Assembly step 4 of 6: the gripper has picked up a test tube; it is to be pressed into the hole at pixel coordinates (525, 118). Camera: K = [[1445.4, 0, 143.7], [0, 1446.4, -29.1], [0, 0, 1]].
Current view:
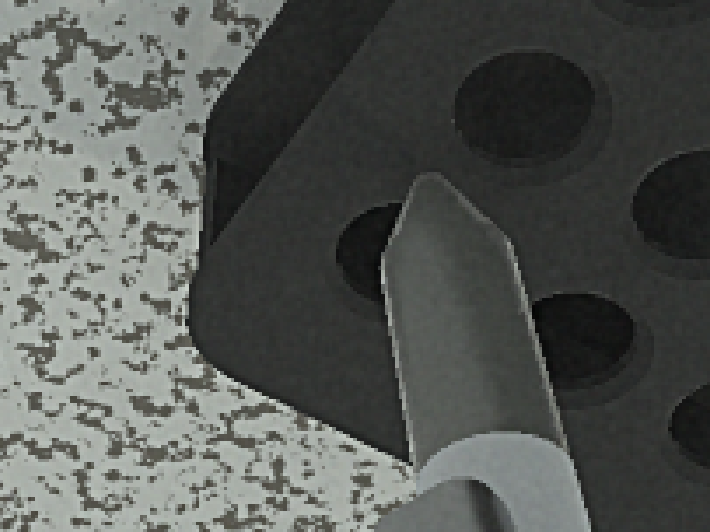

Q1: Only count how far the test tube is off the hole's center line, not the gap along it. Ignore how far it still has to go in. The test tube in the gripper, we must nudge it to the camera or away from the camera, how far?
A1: To the camera, 3.9 mm.
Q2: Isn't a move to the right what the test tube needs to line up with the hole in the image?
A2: Yes
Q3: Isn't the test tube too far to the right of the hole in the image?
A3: No
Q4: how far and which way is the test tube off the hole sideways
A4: 10.0 mm left
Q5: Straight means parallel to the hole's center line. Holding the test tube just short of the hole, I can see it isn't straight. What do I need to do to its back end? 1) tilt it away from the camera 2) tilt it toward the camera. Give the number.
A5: 2
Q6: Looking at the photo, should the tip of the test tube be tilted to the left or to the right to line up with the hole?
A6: To the right.
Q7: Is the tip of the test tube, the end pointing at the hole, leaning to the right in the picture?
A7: No
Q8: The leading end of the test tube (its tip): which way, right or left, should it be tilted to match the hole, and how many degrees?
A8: Right, 3°
